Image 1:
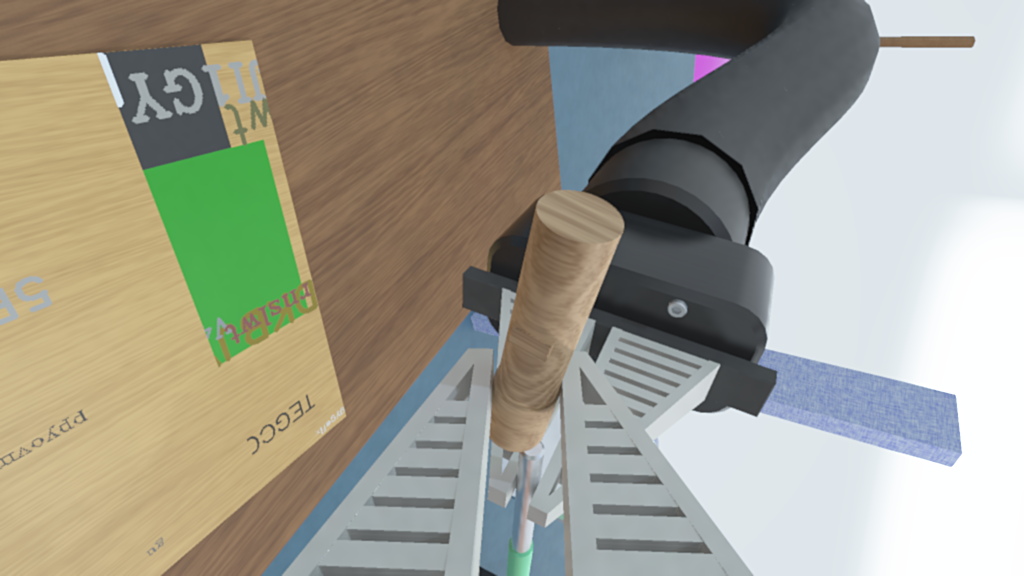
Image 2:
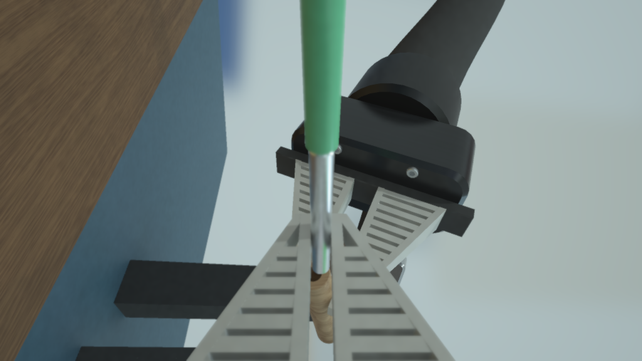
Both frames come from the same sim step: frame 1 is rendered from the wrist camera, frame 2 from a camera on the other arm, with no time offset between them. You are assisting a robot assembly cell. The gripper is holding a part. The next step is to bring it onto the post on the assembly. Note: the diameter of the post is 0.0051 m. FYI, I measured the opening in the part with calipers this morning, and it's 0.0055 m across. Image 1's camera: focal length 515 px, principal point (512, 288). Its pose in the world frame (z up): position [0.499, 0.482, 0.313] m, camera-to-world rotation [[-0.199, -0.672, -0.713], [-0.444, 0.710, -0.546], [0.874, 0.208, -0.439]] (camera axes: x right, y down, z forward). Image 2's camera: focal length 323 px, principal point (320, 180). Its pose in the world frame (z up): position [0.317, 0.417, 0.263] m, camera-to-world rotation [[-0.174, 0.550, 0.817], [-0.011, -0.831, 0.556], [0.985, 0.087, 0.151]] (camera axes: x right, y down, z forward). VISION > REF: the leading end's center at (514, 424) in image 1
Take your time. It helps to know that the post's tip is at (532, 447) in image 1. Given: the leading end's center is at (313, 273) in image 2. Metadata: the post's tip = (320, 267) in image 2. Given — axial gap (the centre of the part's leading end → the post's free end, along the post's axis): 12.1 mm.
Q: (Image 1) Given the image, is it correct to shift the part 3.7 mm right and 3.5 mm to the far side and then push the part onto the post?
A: No. Swing the part's tail end 8° left, pivoting on its leading end. Then make that move, and guide it straight on.
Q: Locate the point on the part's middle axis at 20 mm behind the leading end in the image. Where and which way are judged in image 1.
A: (537, 352)
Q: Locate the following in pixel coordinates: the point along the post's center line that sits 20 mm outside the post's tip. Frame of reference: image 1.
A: (539, 382)
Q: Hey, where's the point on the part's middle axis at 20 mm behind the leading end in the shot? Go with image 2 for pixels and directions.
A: (321, 302)
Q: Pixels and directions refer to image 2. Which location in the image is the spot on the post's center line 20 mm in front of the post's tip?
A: (320, 298)
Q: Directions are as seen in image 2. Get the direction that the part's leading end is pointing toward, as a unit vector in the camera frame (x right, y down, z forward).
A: [-0.13, -0.72, -0.68]
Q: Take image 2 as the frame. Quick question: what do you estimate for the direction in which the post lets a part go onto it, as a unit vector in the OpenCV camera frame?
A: [0.00, -0.71, -0.70]
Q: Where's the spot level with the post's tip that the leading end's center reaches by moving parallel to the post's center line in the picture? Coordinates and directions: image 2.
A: (313, 253)
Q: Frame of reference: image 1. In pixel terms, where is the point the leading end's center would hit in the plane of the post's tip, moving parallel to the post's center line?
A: (511, 461)
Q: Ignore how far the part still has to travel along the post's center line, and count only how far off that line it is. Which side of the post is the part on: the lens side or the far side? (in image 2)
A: the far side
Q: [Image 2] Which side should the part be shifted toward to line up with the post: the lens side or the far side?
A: the lens side
